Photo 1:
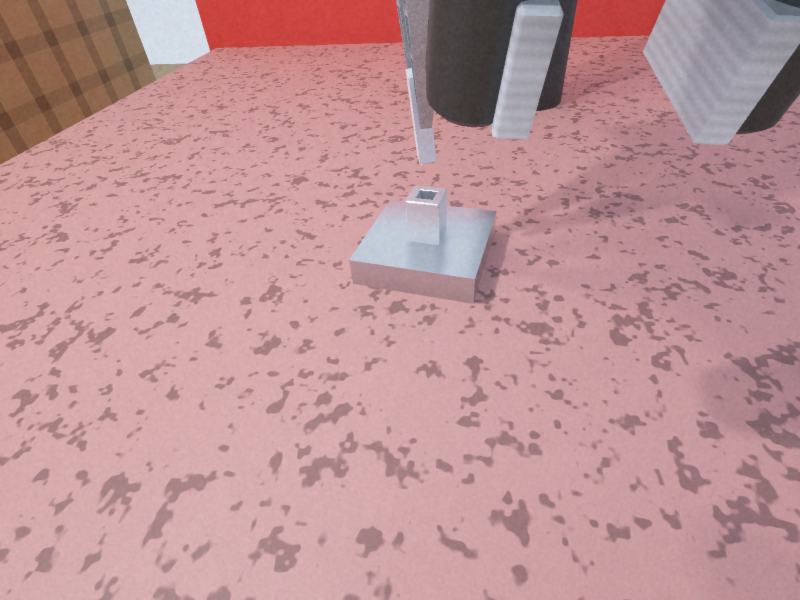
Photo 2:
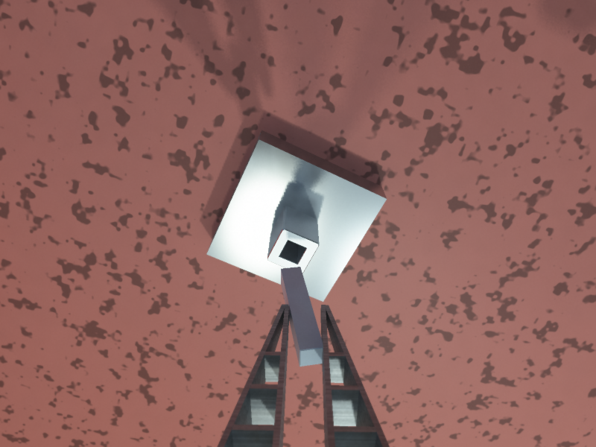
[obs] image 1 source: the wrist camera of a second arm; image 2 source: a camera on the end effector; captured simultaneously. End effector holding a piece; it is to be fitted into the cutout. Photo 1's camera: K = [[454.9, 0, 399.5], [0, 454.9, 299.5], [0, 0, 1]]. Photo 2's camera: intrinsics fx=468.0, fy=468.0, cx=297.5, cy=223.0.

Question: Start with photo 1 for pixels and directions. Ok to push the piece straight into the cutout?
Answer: Not yet. Tilt the piece's tail end 5° right and 12° farther from the camera, pivoting on its tip. Twist it 26° clockwise, as seen from its tail end. Shift the piece 0.6 mm closer to the camera. Then push it straight in.

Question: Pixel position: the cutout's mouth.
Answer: (426, 194)

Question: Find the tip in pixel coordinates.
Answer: (426, 158)

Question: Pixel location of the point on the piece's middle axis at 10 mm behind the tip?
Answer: (424, 139)

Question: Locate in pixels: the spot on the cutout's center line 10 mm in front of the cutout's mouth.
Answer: (426, 175)

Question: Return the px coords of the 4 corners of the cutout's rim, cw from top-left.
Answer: (420, 189), (437, 191), (432, 199), (415, 197)

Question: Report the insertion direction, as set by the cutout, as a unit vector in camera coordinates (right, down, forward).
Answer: [0.06, 0.76, 0.65]

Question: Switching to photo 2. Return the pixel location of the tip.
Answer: (290, 274)

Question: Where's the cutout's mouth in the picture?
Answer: (292, 252)

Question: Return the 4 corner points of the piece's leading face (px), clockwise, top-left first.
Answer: (280, 268), (300, 266), (300, 281), (280, 283)

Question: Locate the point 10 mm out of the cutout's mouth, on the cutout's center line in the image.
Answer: (292, 264)

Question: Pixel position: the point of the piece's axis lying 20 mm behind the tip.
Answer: (299, 310)

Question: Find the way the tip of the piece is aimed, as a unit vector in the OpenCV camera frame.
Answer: [-0.18, -0.54, 0.82]

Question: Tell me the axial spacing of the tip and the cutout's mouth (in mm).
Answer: 18.4

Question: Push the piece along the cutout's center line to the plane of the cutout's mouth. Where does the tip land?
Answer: (291, 251)

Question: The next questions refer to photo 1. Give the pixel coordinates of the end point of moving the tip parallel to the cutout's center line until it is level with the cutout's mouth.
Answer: (427, 193)
